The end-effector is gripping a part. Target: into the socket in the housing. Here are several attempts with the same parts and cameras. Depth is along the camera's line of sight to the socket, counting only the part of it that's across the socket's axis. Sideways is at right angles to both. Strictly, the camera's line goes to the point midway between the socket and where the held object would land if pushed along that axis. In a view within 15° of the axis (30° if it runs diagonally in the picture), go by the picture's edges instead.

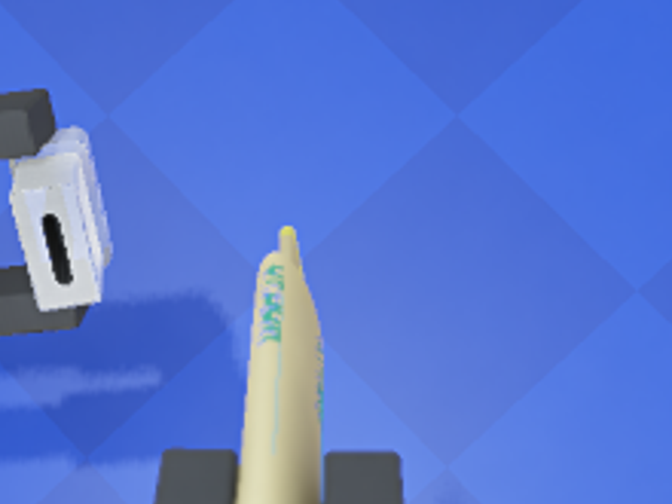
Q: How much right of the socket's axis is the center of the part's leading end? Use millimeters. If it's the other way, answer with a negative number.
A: 34.1

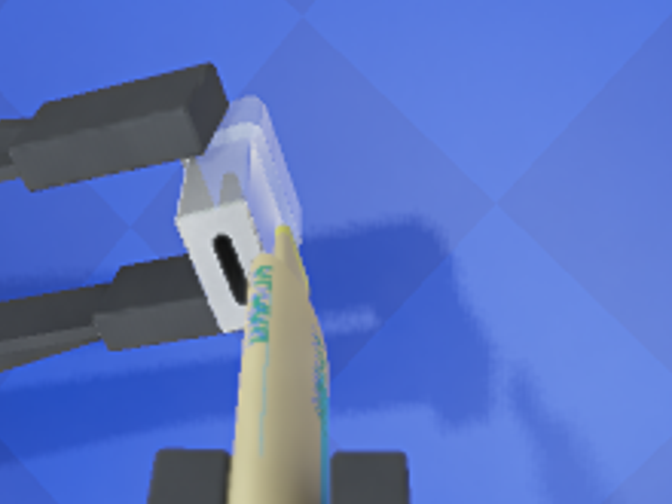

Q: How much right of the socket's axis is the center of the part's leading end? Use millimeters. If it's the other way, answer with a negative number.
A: 8.1

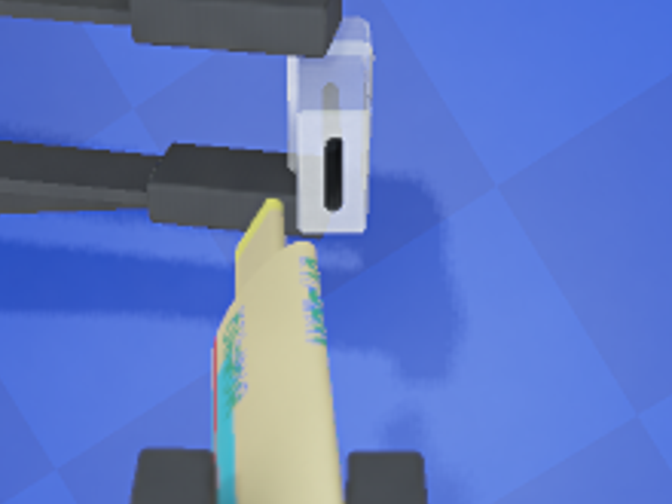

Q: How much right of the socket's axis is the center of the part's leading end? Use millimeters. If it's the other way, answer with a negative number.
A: -10.8

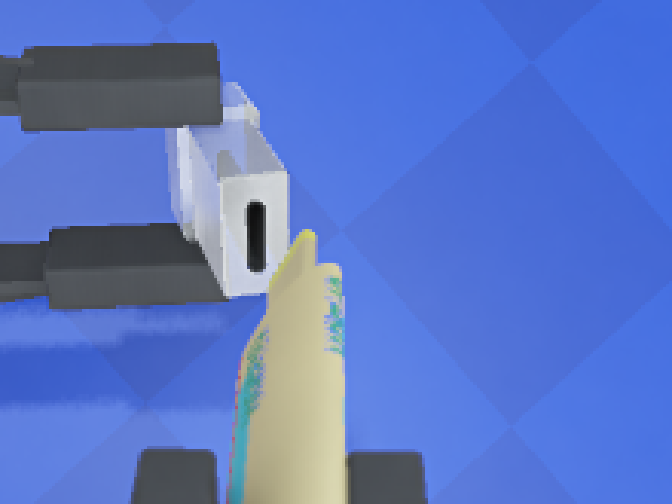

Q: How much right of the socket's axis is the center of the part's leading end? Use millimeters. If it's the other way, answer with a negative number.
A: 2.8

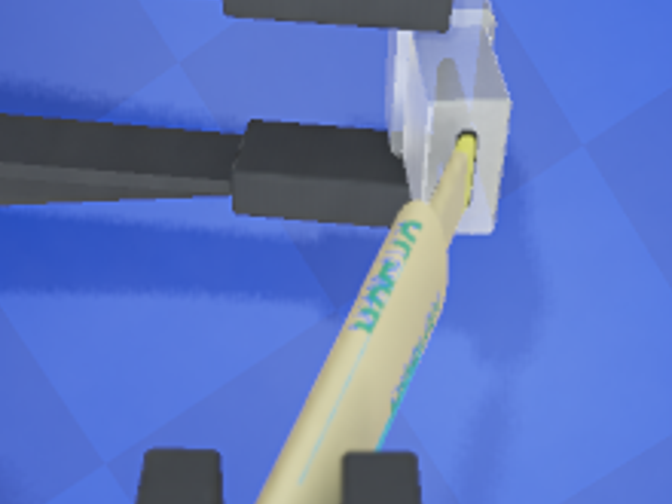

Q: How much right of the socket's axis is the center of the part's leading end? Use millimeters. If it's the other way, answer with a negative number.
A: 0.5

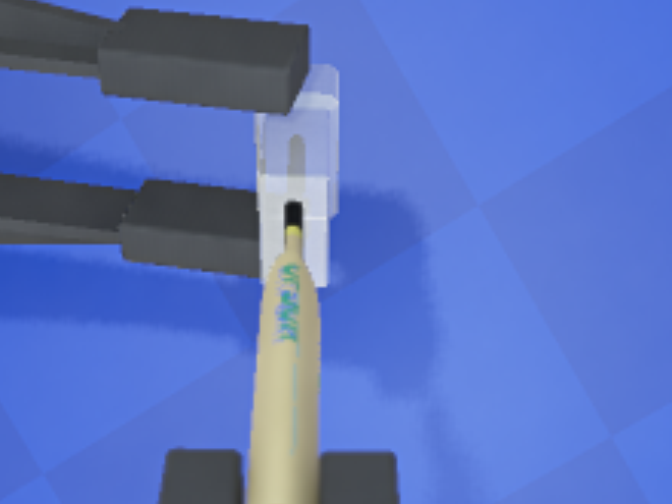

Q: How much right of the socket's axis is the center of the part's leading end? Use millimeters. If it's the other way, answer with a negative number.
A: 0.1
